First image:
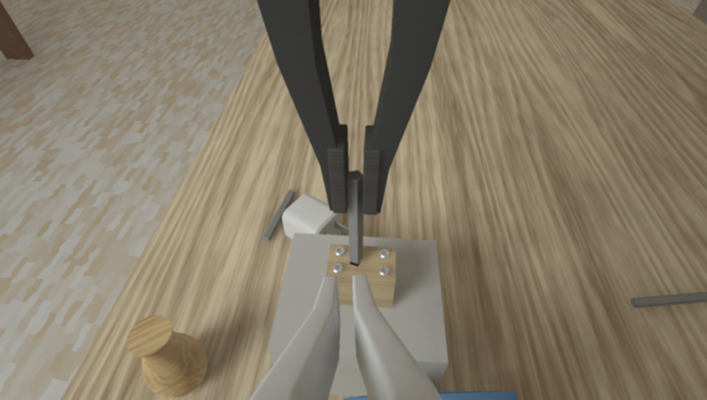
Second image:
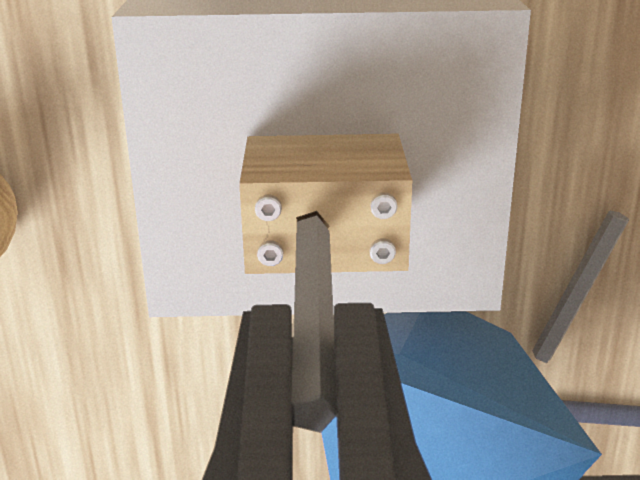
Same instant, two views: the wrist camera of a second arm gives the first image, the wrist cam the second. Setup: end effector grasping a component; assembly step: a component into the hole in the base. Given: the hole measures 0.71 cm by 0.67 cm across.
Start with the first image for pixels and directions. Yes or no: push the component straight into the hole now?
Yes. It's lined up and straight, so push it straight in.
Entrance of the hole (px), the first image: (355, 260)
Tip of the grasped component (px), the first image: (355, 258)
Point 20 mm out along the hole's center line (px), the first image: (355, 235)
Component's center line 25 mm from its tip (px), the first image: (355, 226)
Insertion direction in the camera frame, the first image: [0.00, 0.70, 0.72]
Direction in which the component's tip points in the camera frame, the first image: [0.01, 0.69, 0.72]
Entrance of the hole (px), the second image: (311, 226)
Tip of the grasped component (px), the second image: (311, 230)
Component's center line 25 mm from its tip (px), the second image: (311, 296)
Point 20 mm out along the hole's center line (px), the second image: (312, 276)
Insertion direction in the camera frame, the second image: [-0.02, -0.45, 0.89]
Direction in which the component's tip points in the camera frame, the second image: [-0.01, -0.46, 0.89]
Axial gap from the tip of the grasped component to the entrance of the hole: 2 mm
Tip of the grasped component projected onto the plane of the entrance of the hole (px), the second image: (311, 226)
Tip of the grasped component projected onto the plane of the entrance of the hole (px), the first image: (355, 260)

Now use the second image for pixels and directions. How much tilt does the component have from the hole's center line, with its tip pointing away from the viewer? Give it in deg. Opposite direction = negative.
-0.2

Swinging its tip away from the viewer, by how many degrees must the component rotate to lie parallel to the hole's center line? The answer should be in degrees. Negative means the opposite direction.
0.2
